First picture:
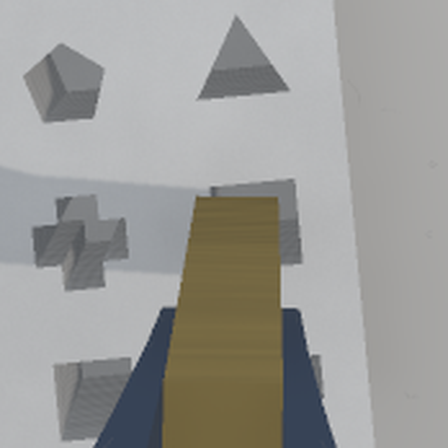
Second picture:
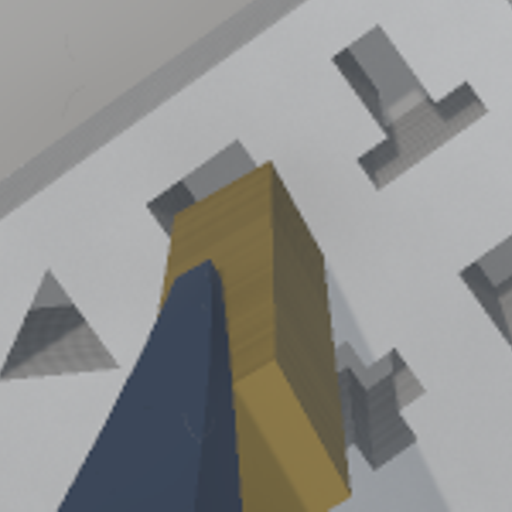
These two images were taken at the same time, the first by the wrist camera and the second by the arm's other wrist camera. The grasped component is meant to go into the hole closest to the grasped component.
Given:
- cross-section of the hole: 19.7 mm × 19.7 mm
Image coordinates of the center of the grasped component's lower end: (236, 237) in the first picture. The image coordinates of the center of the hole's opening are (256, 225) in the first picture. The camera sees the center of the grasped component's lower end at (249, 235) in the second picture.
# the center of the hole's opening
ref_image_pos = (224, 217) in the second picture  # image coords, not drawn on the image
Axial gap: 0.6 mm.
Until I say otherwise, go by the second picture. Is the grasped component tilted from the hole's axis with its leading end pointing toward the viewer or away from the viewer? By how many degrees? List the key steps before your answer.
If it were straight, the grasped component would be seen about 26° from end-on
It's seen about 25° from end-on
Its tail end leans 26 - 25 = 1° toward the viewer, so its leading end points away from the viewer
Answer: Away, 1 deg
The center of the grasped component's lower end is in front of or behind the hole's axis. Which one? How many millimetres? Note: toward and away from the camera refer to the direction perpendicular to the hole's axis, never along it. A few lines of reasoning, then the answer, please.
The second picture: leading end at (249, 235), hole at (224, 217)
The first picture: leading end at (236, 237), hole at (256, 225)
Let g be the gap along the axis, d the offset away from the second picture's camera, and s the offset to the right in the second picture
s ≈ 4.6 mm
In the second picture it looks 2.2 mm out along the axis: 0.43 g + 0.9 d - 0.02 s = 2.2
In the first picture it looks 2.6 mm out along the axis: 0.43 g - 0.5 d + 0.75 s = 2.6
Solving: g = 0.6 mm, d = 2.2 mm
Answer: Behind, 2.2 mm
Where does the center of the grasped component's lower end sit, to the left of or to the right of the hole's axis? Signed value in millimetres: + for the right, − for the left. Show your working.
Leading end at (249, 235), hole at (224, 217)
Gap along the axis ≈ 0.6 mm
Pushed straight in, it lands at (249, 233)
Its miss has a component of 26.3 px to the right
Scale that way ≈ 5.75 px/mm
Offset = 26.3 / 5.75 = 4.6 mm
Answer: 4.6
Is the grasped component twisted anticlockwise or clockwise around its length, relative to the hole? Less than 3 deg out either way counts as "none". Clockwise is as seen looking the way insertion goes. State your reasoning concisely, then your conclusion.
Across its leading end, its midline runs from (201, 262) to (297, 207)
Matched to the hole, that would run from (204, 268) to (293, 202)
So it's rolled about 7° clockwise
Answer: Clockwise
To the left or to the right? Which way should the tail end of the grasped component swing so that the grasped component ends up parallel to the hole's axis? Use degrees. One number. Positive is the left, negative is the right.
2
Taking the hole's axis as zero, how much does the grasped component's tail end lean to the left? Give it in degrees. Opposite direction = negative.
-2
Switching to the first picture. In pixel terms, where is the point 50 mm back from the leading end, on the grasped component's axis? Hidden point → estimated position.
(225, 392)
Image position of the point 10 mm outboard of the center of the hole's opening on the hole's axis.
(255, 247)
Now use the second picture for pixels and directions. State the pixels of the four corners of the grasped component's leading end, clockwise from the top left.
(174, 215), (270, 159), (323, 254), (227, 310)
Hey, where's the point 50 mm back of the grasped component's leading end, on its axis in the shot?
(245, 413)
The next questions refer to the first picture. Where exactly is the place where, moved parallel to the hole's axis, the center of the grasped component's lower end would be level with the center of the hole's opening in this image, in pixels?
(236, 235)
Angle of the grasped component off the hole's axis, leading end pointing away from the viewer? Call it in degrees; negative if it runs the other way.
-2
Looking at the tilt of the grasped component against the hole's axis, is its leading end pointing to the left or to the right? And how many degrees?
Left, 1 deg
